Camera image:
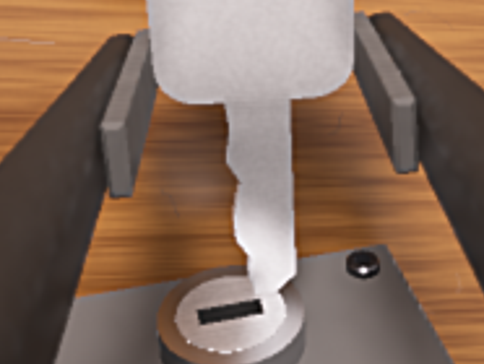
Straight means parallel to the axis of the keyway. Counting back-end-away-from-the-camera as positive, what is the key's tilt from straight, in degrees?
-7.0 degrees
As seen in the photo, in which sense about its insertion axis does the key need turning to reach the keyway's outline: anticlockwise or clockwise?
anticlockwise
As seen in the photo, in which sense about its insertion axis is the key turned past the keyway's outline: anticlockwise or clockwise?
clockwise
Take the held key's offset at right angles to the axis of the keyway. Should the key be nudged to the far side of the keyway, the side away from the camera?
No
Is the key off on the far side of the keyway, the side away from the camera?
Yes
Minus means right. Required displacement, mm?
5 mm
